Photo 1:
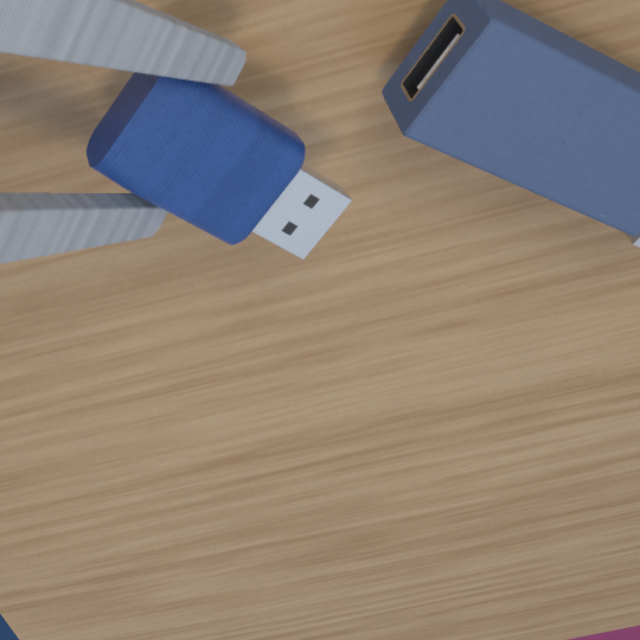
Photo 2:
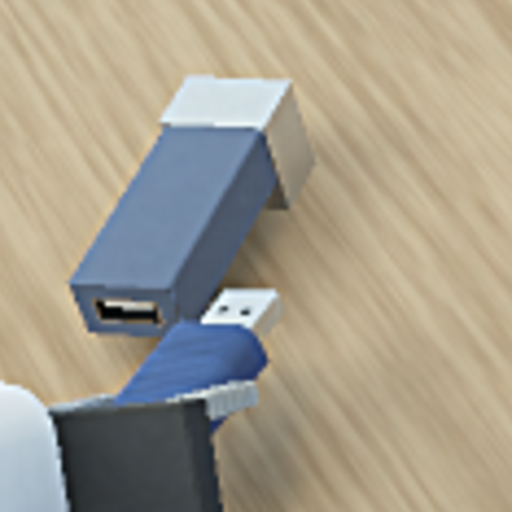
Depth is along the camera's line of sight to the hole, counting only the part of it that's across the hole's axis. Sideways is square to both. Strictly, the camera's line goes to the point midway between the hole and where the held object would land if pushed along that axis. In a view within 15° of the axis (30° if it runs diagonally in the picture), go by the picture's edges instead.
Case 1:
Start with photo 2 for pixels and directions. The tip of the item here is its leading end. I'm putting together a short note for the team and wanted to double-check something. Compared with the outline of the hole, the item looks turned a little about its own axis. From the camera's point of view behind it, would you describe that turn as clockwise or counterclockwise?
Counterclockwise
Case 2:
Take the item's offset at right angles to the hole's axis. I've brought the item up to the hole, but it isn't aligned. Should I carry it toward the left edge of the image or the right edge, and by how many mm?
The left edge, 19 mm
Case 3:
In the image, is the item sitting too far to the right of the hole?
Yes
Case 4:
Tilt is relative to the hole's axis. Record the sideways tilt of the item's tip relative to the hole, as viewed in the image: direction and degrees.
Right, 7.5°
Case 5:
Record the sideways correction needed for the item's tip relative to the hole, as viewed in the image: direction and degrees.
Left, 7.5°
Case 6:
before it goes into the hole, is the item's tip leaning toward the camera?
yes
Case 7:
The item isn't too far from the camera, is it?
No, it isn't.
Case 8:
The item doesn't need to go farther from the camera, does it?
Yes, it does.
